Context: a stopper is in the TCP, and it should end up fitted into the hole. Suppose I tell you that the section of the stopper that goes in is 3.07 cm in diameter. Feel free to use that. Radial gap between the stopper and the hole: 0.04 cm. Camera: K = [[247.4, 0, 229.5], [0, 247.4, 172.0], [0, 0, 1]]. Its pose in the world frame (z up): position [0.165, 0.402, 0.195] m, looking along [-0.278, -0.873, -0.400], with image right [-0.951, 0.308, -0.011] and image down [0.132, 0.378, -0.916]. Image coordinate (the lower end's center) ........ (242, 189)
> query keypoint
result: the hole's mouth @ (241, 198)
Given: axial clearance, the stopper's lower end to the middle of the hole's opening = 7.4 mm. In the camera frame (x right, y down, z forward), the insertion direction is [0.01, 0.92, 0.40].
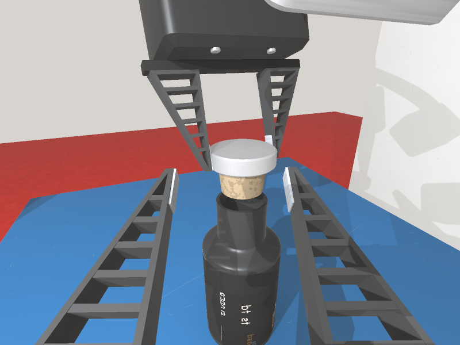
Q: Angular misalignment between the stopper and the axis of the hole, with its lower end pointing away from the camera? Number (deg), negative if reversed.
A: 0

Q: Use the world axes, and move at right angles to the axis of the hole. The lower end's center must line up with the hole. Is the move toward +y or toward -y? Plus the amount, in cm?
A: -y, 0.02 cm

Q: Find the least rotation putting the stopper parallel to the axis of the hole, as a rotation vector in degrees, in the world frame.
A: [0, 0, 0]

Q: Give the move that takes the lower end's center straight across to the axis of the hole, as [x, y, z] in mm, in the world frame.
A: [0.0, -0.2, 0.0]

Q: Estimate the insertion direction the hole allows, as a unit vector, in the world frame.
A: [0.00, 0.00, -1.00]

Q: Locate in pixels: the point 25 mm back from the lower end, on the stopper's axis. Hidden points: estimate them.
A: (242, 154)

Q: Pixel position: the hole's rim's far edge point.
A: (241, 188)

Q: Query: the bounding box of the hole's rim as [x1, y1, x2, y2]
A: [219, 188, 264, 211]

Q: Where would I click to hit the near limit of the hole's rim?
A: (241, 211)

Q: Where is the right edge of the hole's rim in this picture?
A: (264, 199)

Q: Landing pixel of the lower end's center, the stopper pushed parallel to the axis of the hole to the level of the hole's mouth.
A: (241, 198)

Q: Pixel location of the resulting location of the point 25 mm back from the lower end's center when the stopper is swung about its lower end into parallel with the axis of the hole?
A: (242, 154)

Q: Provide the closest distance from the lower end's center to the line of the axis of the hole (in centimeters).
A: 0.02 cm
